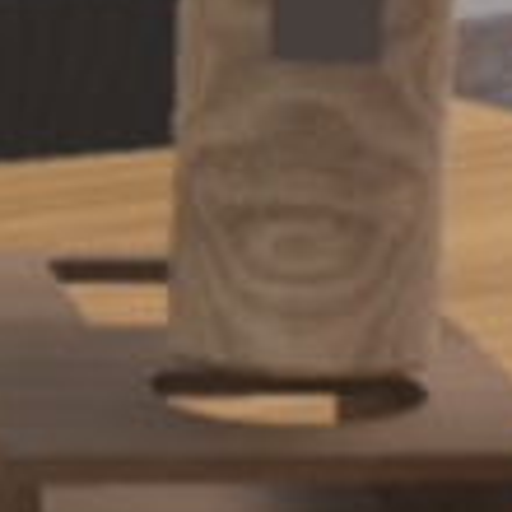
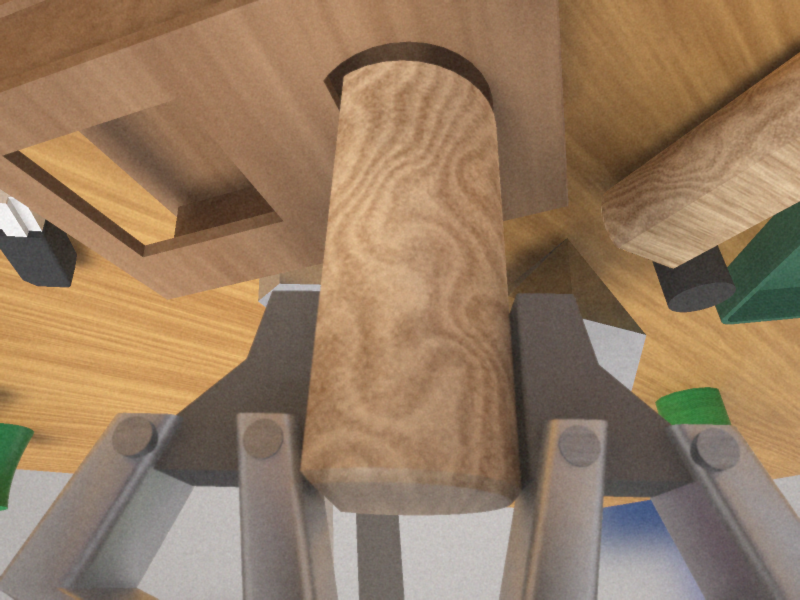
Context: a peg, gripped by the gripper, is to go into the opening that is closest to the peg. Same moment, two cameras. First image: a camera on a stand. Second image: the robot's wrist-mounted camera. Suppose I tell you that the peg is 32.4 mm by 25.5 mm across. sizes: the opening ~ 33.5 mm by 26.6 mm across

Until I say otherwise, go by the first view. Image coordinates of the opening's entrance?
(289, 388)

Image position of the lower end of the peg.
(299, 360)

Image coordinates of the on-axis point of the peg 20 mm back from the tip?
(308, 192)

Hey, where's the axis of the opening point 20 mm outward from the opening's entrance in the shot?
(298, 225)

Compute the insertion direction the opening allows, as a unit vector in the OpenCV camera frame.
[-0.02, 0.93, 0.36]

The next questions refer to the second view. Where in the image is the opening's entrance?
(402, 122)

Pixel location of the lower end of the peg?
(404, 132)

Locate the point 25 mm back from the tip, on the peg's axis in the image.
(400, 250)

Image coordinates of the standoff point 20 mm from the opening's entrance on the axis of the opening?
(411, 209)

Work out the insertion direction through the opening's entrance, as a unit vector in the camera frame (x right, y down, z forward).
[-0.08, -0.88, 0.47]

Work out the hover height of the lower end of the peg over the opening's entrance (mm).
3.6

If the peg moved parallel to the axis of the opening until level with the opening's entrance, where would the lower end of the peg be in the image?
(402, 117)

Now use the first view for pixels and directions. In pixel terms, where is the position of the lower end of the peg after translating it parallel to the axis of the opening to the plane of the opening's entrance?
(298, 389)

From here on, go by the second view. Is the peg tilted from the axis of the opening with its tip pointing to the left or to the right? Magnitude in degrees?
6° right

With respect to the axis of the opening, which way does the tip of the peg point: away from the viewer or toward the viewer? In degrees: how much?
0°

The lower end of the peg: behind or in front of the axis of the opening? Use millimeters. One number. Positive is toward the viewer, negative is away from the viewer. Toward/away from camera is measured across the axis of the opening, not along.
1.1

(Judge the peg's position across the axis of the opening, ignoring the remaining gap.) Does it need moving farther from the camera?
Yes.

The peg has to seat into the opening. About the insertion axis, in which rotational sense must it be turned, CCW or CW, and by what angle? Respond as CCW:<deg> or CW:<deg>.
CCW:15

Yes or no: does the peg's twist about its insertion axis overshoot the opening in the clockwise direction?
Yes
